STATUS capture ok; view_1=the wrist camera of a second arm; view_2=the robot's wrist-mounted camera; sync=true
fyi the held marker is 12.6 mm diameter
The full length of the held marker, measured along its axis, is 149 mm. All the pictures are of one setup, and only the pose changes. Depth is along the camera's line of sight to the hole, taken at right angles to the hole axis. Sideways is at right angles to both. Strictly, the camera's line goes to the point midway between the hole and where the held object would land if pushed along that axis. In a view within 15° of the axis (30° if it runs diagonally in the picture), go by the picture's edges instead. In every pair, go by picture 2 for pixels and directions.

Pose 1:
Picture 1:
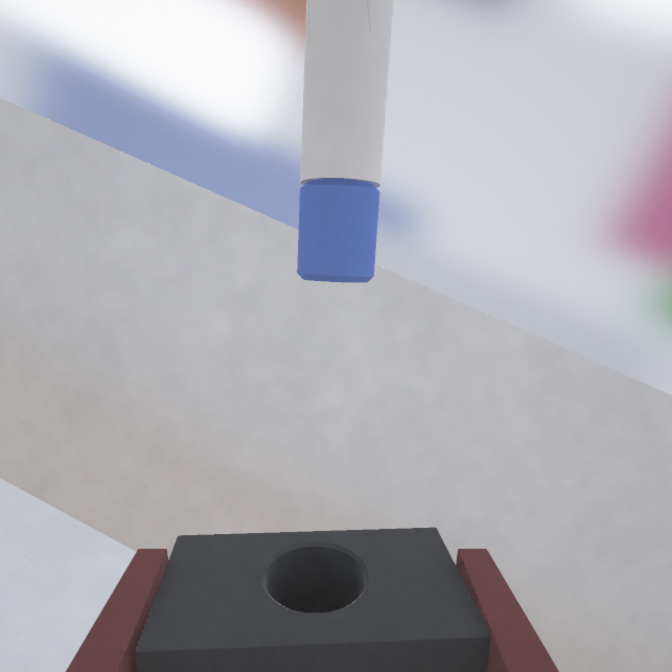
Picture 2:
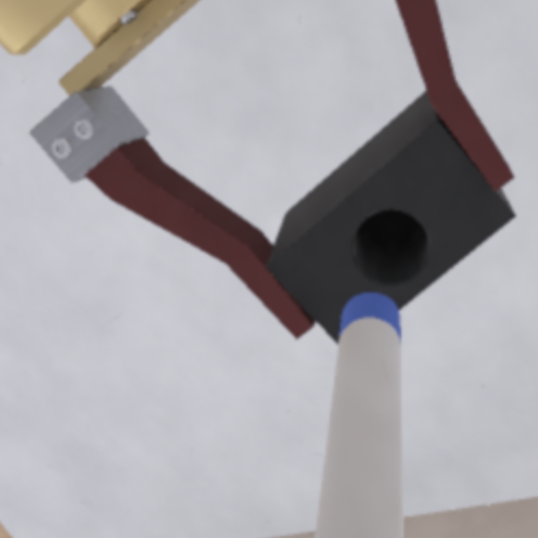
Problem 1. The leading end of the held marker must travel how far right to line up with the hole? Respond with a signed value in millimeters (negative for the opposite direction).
5
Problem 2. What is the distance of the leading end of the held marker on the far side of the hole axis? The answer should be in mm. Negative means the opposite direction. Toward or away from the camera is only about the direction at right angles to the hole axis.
-1
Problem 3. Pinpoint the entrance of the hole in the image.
(391, 247)
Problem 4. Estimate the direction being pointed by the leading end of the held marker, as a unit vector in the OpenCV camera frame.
[0.02, -0.43, 0.90]

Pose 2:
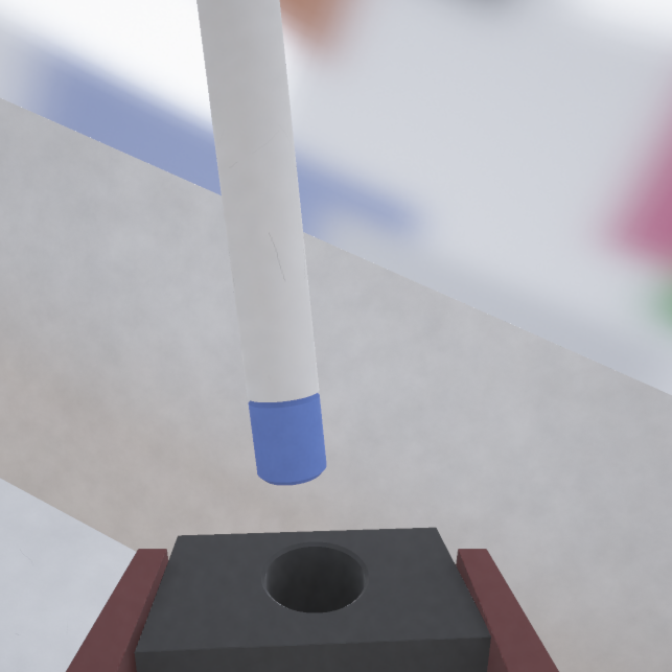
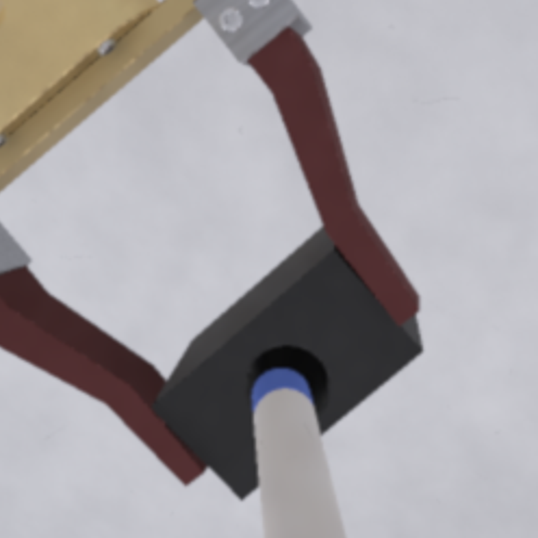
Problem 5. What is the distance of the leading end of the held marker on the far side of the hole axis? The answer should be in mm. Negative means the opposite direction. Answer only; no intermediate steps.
-6
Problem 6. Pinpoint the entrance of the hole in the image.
(287, 385)
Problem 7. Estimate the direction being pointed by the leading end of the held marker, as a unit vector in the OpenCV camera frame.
[-0.14, -0.30, 0.94]

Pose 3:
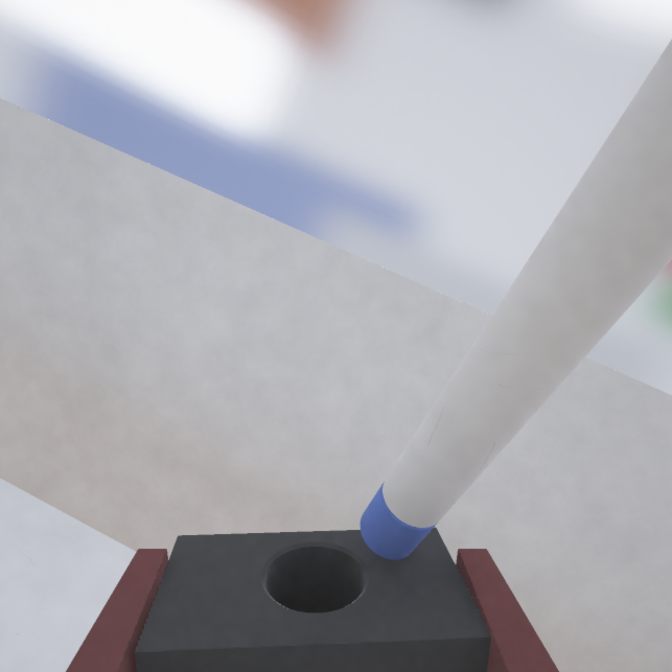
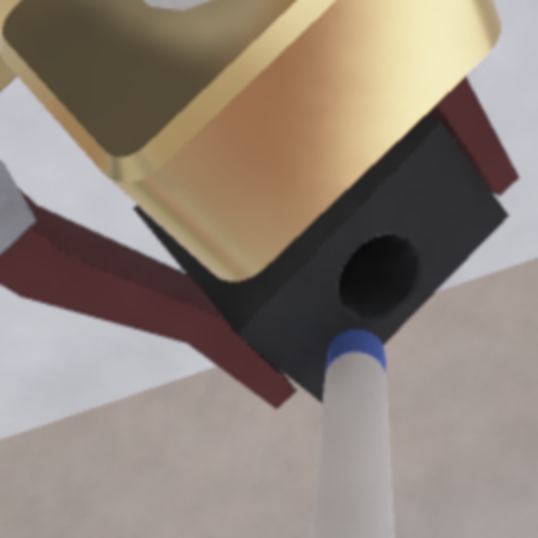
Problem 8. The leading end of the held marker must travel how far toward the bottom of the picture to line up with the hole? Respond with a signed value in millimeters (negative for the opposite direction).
-16
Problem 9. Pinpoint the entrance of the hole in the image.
(381, 278)
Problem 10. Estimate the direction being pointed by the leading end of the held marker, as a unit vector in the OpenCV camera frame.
[-0.01, -0.37, 0.93]

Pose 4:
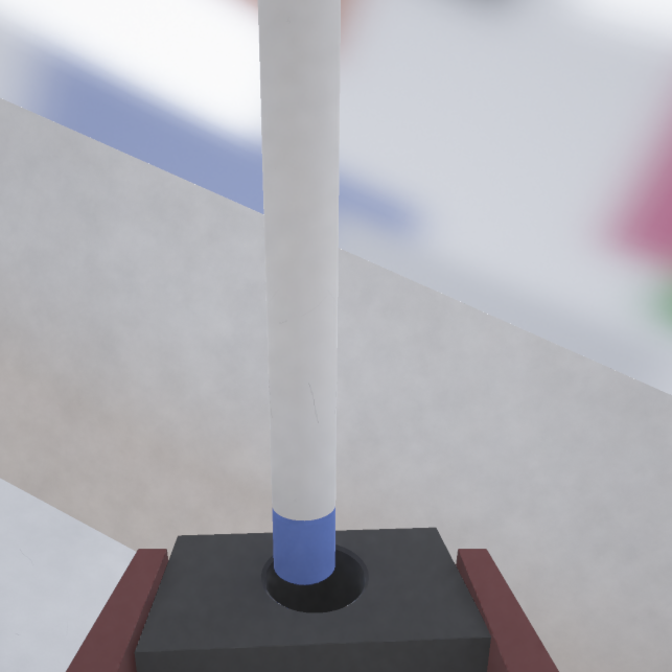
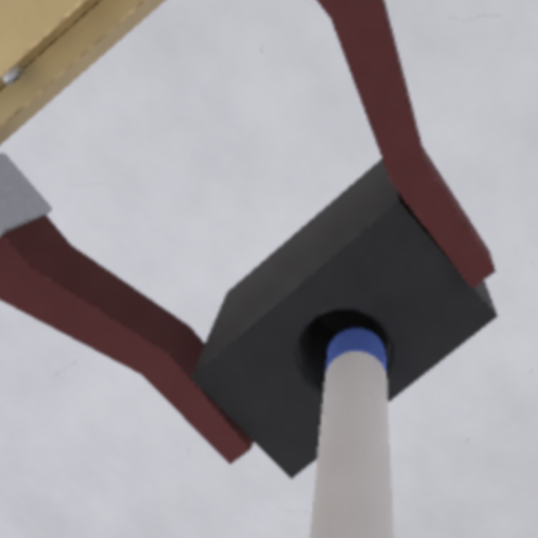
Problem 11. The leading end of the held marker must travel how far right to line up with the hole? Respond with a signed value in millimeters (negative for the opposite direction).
-3
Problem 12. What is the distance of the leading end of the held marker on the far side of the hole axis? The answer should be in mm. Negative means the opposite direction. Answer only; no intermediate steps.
0
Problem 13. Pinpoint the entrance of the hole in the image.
(344, 354)
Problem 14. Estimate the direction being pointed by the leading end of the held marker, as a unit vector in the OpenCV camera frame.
[-0.01, -0.37, 0.93]

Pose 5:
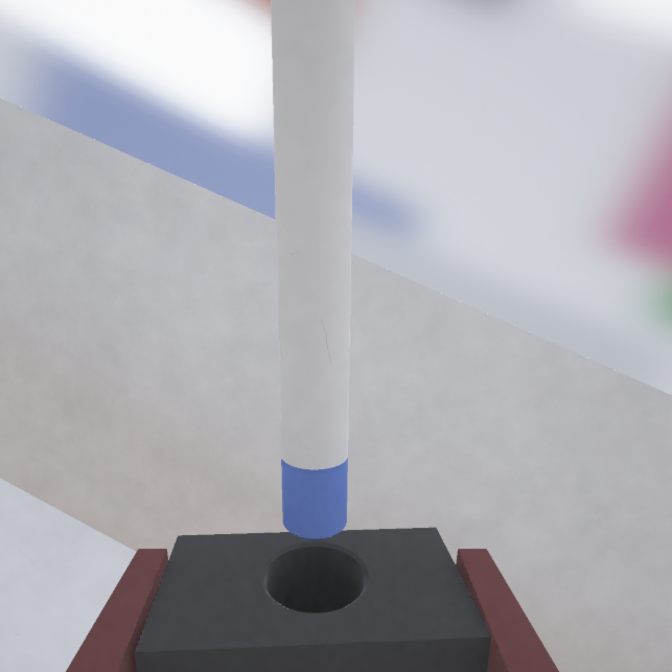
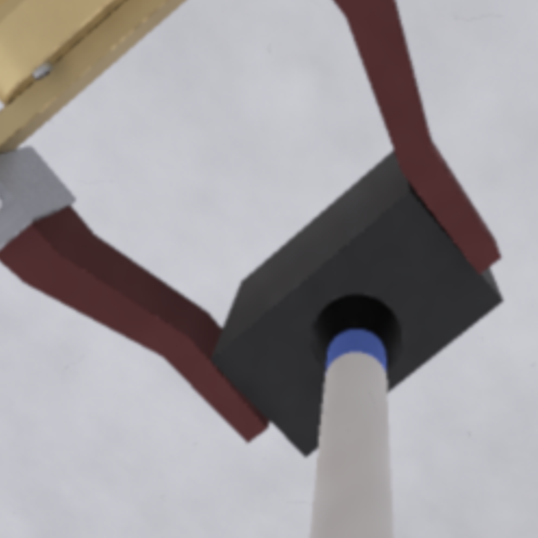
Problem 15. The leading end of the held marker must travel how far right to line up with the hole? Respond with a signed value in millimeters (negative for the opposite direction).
0
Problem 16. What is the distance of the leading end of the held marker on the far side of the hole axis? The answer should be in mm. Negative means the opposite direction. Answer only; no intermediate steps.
0
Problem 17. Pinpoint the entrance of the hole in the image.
(357, 337)
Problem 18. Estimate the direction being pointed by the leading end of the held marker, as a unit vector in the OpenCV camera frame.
[-0.01, -0.37, 0.93]

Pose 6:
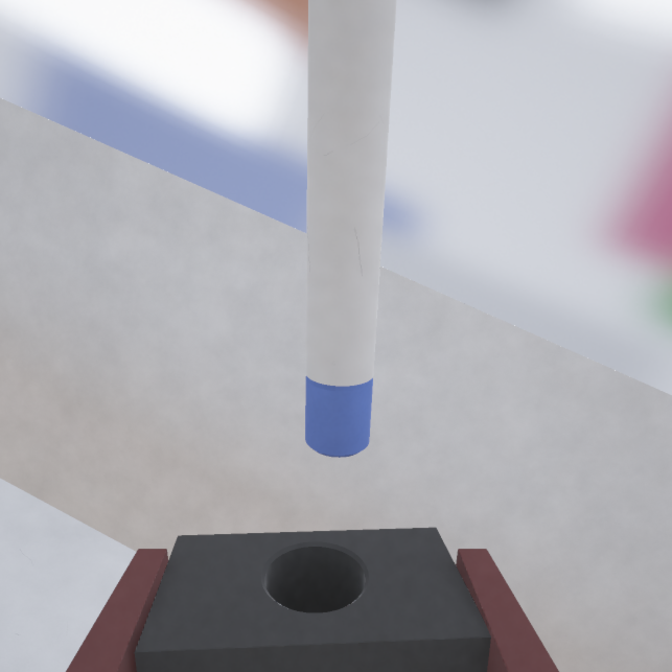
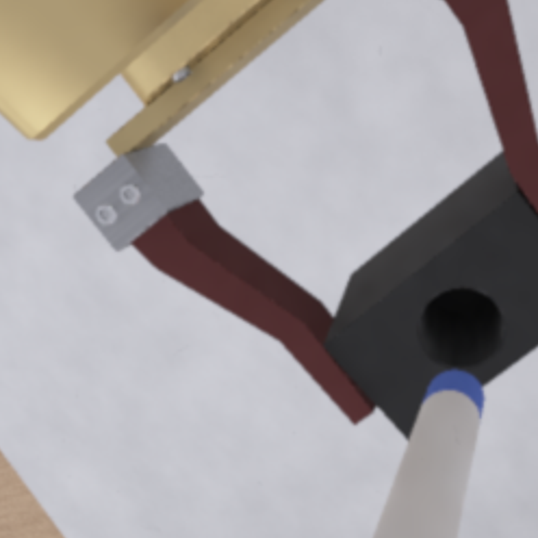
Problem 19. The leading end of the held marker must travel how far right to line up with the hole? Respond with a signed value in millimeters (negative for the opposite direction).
1
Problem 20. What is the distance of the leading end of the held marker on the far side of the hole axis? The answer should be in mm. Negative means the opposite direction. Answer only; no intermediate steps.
6
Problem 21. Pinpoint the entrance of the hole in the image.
(461, 329)
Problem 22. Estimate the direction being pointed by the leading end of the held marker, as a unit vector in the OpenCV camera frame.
[0.16, -0.29, 0.94]
